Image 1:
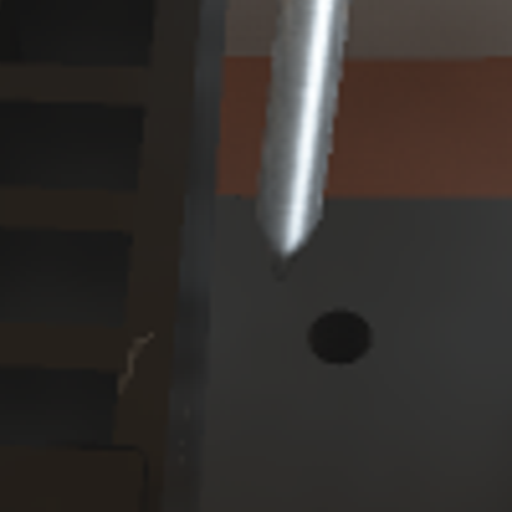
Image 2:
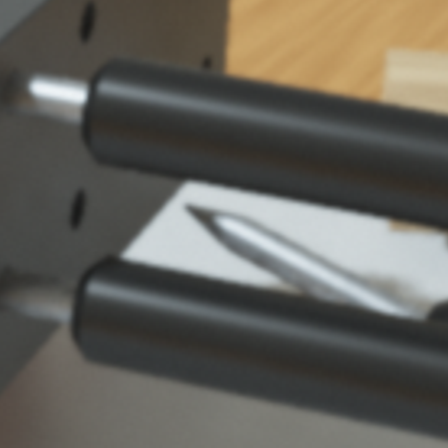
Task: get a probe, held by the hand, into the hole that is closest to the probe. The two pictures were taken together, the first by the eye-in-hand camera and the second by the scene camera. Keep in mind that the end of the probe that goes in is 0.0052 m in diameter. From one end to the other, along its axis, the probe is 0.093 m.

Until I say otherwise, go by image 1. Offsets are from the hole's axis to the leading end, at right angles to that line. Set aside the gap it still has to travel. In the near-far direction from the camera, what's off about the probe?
It's too near the camera.

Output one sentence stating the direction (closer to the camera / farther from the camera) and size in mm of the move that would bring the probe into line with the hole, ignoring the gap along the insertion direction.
Move it 1.0 mm farther from the camera.

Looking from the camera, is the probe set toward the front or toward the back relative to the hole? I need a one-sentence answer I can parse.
It is set toward the front.

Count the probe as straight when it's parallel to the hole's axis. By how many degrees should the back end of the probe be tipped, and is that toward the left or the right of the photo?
8°, toward the left.

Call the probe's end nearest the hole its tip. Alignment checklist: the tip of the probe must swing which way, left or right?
right

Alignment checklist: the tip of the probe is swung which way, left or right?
left

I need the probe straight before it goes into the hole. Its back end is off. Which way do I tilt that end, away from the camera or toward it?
Toward the camera.

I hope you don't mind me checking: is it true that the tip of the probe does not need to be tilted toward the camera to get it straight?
Yes

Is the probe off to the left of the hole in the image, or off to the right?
It's off to the left.

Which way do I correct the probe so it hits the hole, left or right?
right
